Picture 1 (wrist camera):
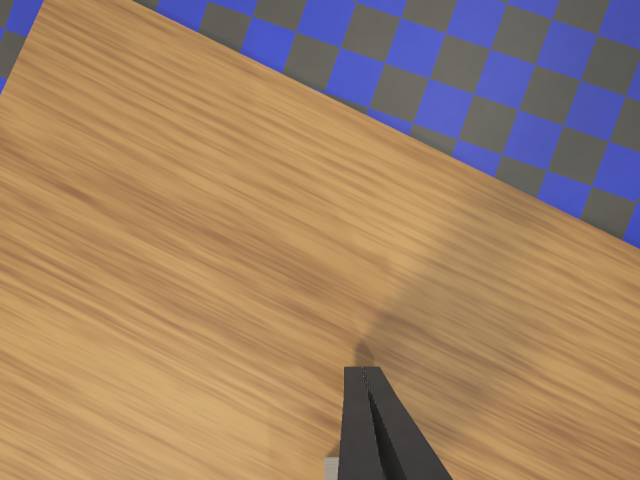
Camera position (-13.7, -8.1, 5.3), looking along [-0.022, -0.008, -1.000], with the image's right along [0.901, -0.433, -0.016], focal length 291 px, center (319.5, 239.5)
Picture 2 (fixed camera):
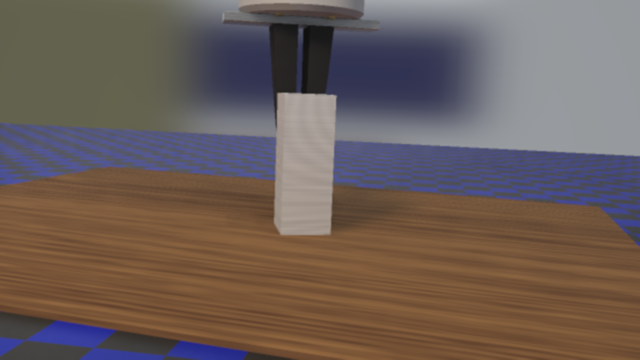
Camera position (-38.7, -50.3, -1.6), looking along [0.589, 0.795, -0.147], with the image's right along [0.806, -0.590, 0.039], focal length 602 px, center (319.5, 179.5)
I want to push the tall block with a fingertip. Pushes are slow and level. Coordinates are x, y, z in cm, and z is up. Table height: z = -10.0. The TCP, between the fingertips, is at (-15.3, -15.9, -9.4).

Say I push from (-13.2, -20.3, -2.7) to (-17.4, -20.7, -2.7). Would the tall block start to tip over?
Yes.
